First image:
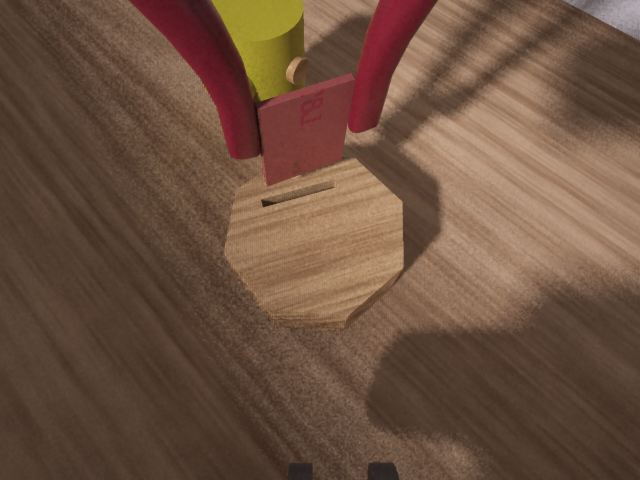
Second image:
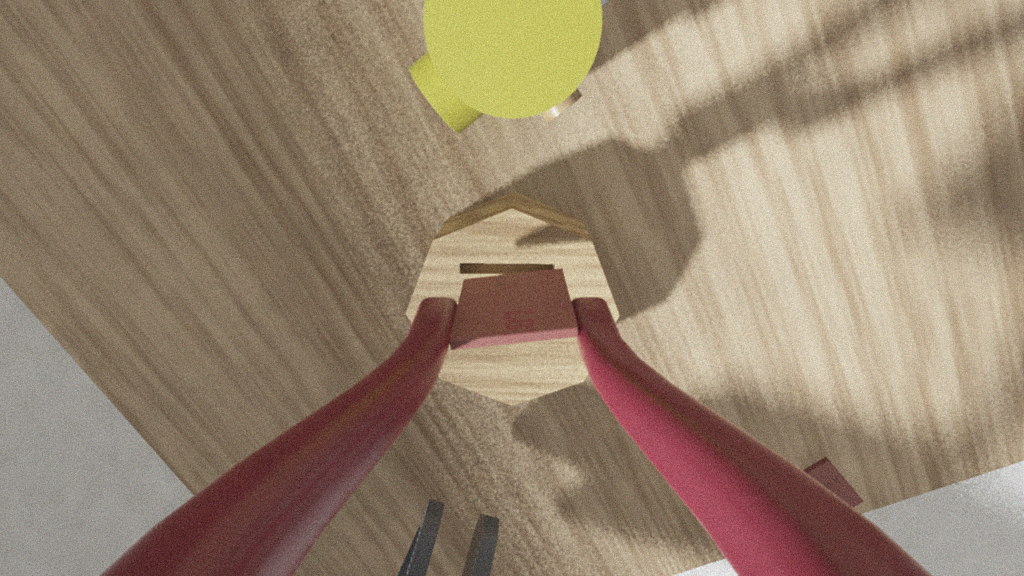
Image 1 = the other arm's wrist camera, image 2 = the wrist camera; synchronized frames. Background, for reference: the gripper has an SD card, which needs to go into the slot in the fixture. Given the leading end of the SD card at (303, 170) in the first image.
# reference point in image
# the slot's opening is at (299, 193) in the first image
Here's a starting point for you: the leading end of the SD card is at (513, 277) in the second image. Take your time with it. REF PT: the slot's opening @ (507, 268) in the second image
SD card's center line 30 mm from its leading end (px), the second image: (513, 334)
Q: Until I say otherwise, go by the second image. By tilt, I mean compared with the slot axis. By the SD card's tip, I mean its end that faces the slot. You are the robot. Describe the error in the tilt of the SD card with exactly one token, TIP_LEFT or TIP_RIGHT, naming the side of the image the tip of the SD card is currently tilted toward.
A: TIP_LEFT
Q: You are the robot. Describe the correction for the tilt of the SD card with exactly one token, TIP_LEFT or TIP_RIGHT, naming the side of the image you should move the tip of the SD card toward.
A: TIP_RIGHT
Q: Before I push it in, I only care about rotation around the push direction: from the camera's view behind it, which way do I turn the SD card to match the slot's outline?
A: Clockwise
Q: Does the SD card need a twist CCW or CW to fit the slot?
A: It needs a 7° twist CW.
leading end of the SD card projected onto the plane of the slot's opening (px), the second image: (514, 264)
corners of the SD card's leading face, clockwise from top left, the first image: (264, 181), (338, 155), (341, 160), (267, 187)
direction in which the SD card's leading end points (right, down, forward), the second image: [0.00, -0.38, 0.93]
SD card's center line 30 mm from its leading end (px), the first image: (305, 96)
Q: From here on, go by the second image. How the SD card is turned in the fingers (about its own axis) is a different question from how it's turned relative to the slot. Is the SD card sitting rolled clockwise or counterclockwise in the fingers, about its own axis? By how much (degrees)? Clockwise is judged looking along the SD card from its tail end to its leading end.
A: counterclockwise, 7°
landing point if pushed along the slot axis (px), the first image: (304, 188)
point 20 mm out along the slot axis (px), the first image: (297, 155)
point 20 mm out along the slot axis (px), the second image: (503, 297)
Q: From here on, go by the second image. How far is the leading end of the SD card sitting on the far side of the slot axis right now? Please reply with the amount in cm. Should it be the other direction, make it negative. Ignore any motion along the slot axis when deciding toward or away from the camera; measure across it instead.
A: -0.1
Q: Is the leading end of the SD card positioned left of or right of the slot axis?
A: right
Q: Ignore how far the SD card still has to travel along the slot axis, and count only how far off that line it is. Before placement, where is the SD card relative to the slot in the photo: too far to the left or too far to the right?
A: It's too far to the right.
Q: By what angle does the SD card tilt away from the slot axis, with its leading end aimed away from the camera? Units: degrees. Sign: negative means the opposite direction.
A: -1
